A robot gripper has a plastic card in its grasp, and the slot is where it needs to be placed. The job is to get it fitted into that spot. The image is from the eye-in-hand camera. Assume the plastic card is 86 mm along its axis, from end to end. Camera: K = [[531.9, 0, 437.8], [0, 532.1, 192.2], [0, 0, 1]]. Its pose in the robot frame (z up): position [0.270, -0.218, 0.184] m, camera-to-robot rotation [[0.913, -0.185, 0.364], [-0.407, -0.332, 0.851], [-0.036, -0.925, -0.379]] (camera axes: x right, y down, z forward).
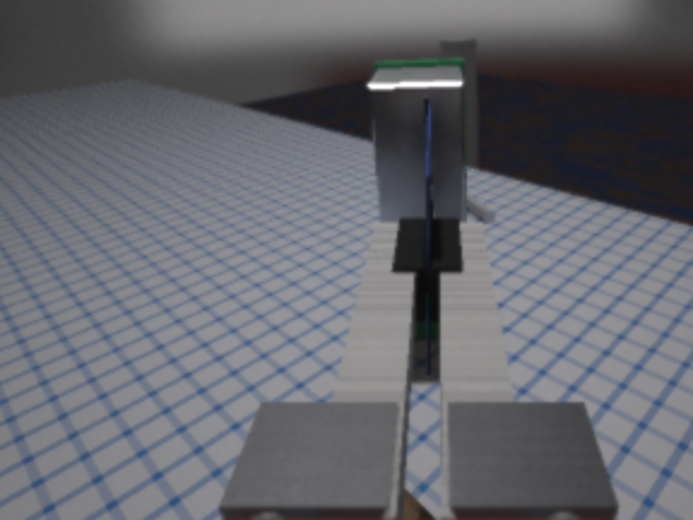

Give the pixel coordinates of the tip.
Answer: [429, 173]
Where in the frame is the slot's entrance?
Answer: [429, 166]
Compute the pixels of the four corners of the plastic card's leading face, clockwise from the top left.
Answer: [428, 108], [430, 108], [431, 233], [428, 233]
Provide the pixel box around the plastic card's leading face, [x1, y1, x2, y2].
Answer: [428, 108, 431, 233]
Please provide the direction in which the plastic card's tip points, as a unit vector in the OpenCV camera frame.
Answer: [-0.01, -0.34, 0.94]
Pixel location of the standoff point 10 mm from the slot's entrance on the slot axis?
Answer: [428, 175]
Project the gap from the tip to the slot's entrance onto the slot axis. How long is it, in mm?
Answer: Unclear from this far: probably 0 to 10 mm. A closer look would help.
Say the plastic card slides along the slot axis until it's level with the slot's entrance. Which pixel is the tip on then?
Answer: [429, 169]
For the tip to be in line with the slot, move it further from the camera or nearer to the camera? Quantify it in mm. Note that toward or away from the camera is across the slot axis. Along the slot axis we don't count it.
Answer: 1 mm nearer
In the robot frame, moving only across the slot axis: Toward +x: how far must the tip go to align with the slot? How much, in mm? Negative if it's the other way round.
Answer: 0
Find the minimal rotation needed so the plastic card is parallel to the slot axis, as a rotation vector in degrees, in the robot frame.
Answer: [2, -1, -1]
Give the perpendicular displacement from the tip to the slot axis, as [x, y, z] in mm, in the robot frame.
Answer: [-0.3, 0.1, 0.9]
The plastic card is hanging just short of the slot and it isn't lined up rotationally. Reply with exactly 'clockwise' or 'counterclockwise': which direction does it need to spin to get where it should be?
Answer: counterclockwise
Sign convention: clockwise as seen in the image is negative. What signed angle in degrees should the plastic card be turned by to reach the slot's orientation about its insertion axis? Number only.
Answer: 2
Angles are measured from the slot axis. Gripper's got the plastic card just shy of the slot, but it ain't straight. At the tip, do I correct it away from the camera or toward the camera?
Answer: Toward
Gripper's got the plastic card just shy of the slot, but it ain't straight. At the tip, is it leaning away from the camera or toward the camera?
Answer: Away
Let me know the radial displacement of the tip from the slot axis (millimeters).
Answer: 1
